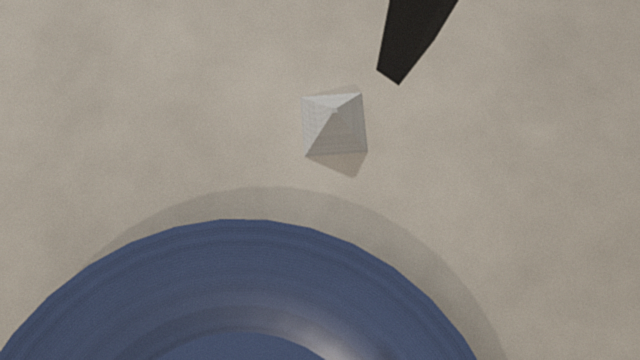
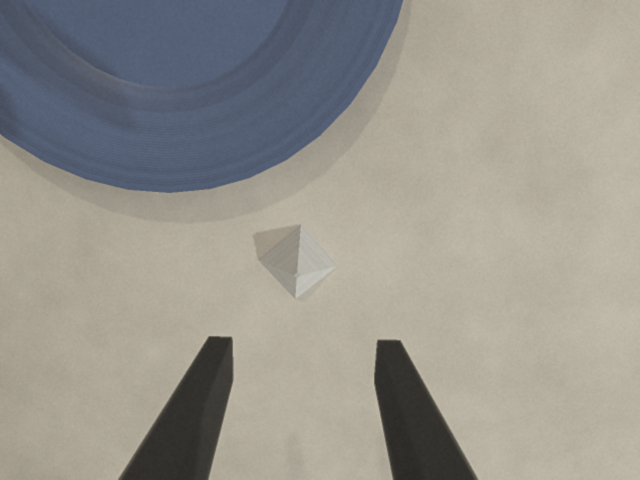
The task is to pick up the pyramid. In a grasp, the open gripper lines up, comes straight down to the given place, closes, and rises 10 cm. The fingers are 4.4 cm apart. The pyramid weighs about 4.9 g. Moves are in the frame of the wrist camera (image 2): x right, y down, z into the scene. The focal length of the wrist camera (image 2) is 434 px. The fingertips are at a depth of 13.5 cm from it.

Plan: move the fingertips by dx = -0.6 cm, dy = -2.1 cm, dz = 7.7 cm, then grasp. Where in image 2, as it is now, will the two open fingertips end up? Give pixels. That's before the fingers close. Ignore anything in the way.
(252, 272) and (343, 274)

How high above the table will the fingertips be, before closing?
1.2 cm

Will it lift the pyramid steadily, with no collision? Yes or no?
No

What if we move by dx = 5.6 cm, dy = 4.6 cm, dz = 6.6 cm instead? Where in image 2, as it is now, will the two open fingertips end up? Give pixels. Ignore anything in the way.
(383, 419) and (478, 420)

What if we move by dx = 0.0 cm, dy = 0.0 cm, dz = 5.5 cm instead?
(258, 323) and (359, 325)
